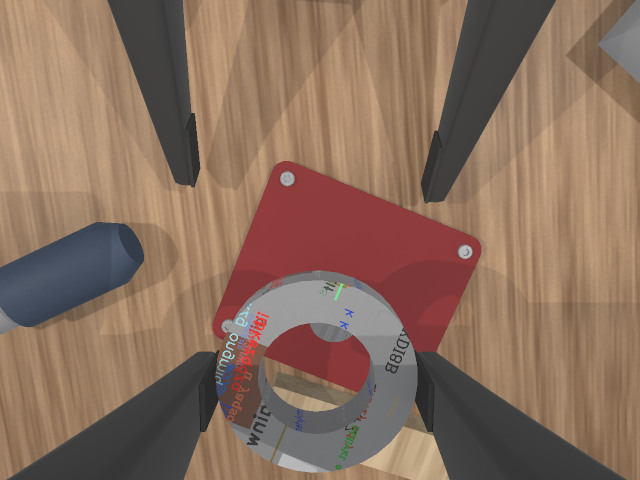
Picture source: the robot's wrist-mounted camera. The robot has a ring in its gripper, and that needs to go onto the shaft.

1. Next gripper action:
Move the ring 5 mm right. Then guide it straight on.
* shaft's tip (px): [334, 317]
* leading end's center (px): [316, 361]
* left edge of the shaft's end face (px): [308, 318]
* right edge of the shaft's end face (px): [360, 316]
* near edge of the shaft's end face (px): [333, 292]
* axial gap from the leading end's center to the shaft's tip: 27 mm
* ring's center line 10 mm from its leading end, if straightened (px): [316, 377]
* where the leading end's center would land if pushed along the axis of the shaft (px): [316, 326]
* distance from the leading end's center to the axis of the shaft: 6 mm
